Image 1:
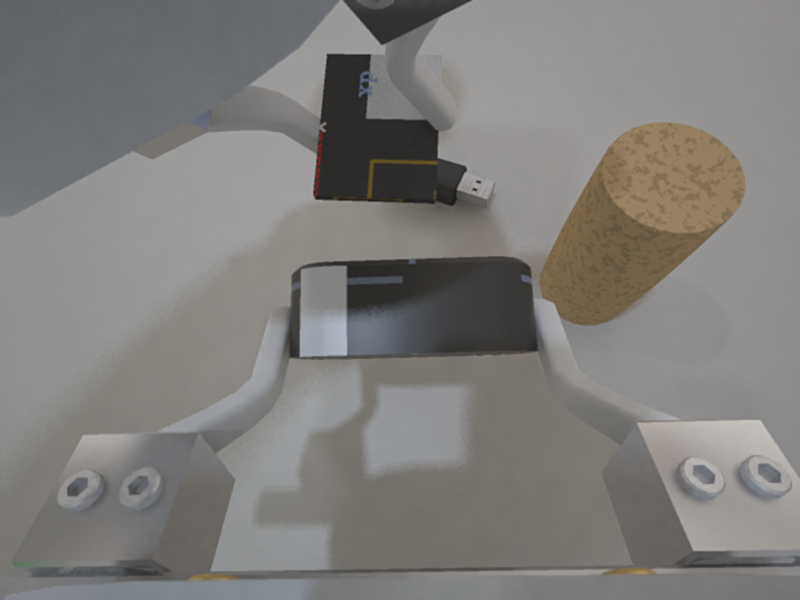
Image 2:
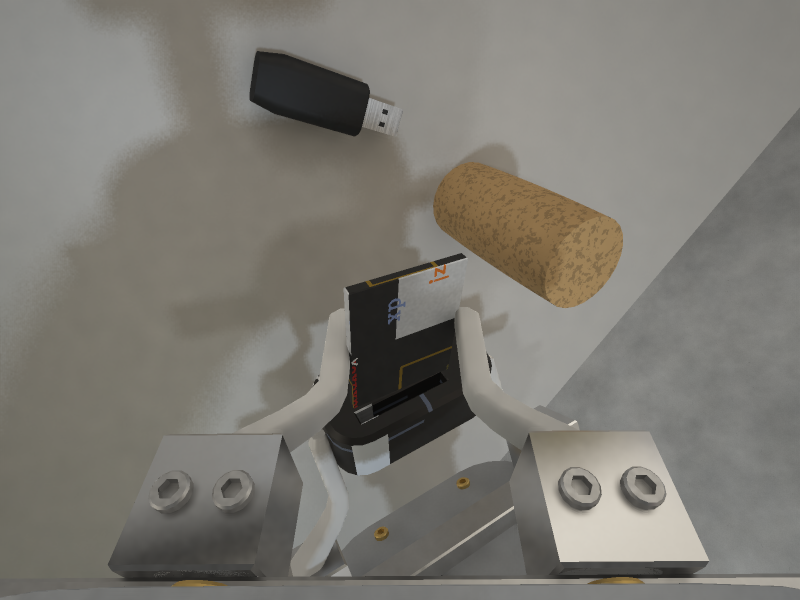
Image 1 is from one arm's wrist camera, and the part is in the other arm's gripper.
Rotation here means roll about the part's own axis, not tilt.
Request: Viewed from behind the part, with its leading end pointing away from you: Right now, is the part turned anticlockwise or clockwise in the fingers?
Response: Anticlockwise
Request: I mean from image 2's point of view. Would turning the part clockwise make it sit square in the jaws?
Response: Yes
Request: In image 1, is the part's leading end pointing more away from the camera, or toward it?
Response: Toward
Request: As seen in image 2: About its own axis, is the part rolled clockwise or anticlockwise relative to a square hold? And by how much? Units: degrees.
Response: 29° anticlockwise
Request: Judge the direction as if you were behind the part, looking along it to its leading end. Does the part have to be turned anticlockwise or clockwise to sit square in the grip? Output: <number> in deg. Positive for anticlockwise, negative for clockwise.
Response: -29
